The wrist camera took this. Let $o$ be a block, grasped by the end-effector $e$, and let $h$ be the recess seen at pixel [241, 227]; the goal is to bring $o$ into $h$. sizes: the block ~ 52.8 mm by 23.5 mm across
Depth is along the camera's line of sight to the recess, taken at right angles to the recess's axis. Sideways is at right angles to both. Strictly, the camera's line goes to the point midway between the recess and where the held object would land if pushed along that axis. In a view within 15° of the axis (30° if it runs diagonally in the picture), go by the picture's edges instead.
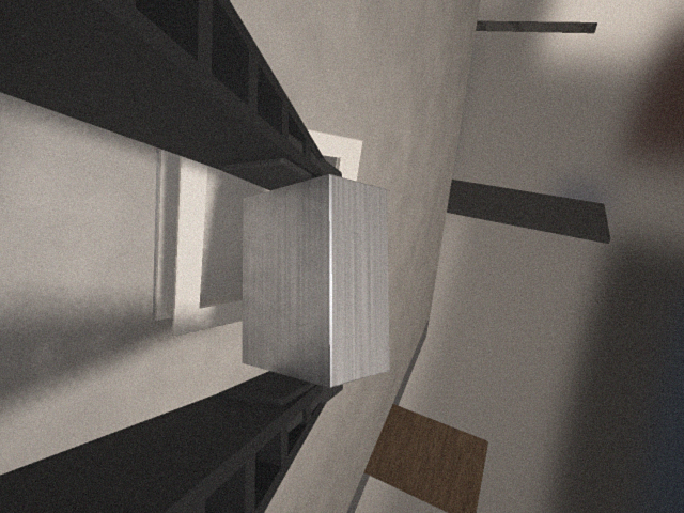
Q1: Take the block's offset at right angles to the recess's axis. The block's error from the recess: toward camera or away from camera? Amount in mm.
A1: Away from camera, 9.0 mm.

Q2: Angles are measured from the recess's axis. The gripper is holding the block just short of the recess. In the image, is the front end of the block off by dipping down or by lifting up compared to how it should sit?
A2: down

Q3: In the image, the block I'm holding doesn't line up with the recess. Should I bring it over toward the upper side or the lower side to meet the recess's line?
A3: upper

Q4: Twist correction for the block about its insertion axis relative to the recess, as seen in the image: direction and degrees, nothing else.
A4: counterclockwise 7°

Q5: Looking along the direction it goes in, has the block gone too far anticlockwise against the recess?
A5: No

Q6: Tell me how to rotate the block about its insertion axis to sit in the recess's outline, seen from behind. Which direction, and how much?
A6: Counterclockwise, 7 degrees

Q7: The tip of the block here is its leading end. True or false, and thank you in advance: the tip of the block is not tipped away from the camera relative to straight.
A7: False
